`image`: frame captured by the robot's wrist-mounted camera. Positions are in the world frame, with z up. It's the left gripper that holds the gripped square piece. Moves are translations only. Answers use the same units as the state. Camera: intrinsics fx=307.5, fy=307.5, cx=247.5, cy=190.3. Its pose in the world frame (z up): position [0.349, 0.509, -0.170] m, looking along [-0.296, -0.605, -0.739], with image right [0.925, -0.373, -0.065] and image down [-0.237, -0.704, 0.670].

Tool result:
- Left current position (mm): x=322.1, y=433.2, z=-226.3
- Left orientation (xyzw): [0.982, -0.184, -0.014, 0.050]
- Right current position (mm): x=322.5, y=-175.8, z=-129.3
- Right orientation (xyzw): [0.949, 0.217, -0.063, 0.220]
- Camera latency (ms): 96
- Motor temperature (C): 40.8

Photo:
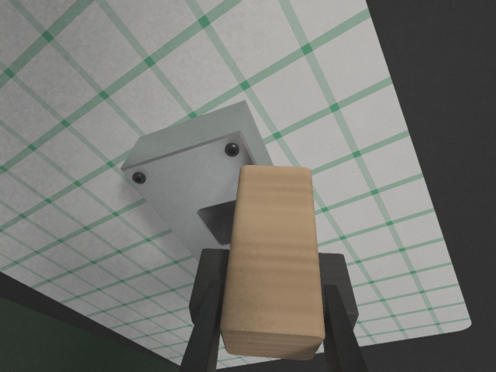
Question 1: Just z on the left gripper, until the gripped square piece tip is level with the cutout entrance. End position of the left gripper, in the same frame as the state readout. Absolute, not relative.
x=322.1, y=433.2, z=-230.9
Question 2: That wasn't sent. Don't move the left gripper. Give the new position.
x=322.1, y=433.2, z=-226.3
